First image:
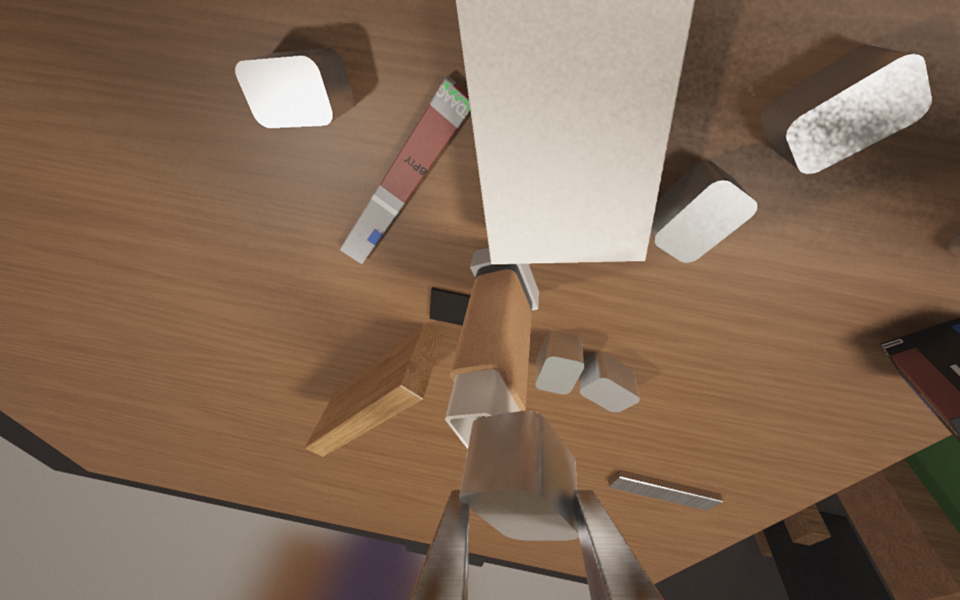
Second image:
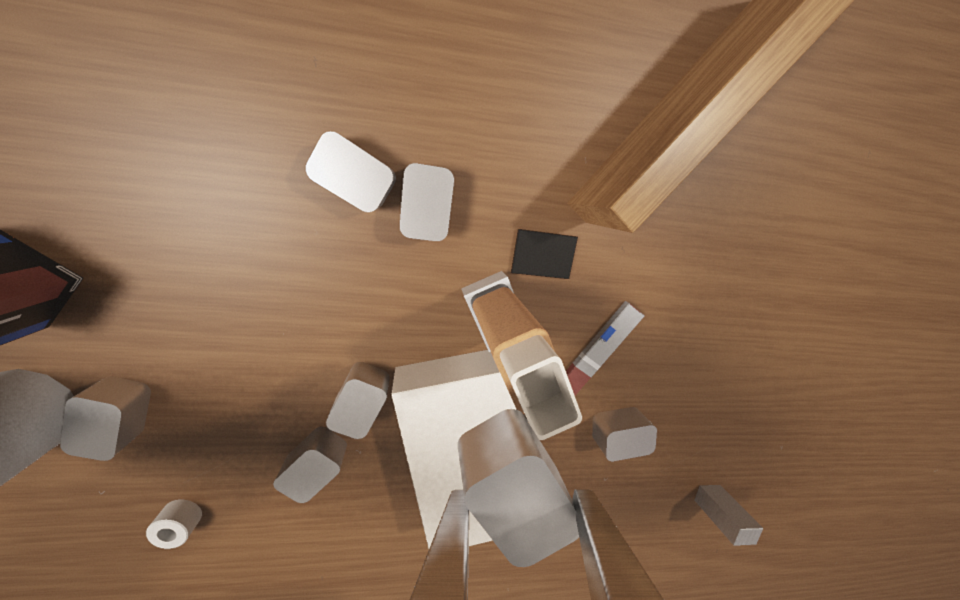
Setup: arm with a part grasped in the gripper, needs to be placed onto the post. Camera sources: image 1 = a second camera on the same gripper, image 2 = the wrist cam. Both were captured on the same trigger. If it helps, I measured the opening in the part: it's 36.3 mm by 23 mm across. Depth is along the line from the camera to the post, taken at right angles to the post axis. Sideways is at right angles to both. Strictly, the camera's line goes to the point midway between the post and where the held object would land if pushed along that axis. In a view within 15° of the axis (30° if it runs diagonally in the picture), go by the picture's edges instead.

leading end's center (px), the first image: (525, 442)
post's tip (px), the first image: (481, 436)
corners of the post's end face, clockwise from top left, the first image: (442, 416), (490, 412), (517, 455), (474, 457)
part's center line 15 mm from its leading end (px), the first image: (522, 484)
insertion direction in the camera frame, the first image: [0.15, -0.65, 0.74]
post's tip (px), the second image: (547, 399)
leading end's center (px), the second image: (509, 459)
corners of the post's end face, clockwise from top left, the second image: (508, 376), (558, 353), (583, 421), (537, 442)
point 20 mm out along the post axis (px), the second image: (566, 431)
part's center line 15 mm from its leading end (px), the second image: (518, 489)
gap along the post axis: 9.6 mm
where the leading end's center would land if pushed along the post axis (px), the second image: (503, 442)
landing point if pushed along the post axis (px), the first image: (526, 419)

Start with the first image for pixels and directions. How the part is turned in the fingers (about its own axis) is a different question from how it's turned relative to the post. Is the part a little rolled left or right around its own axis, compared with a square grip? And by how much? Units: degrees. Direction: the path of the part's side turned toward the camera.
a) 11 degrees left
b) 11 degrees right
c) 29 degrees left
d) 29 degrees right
c

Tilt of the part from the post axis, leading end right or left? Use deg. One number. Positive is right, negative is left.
0

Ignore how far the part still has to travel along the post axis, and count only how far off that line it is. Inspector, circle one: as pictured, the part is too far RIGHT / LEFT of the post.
Right

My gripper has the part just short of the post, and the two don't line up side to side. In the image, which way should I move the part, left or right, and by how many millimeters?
Left, 17.5 mm

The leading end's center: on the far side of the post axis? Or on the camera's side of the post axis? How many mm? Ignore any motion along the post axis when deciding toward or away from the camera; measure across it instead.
18.6 mm to the camera's side

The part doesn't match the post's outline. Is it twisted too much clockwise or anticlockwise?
anticlockwise

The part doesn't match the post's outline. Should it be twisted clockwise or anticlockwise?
clockwise
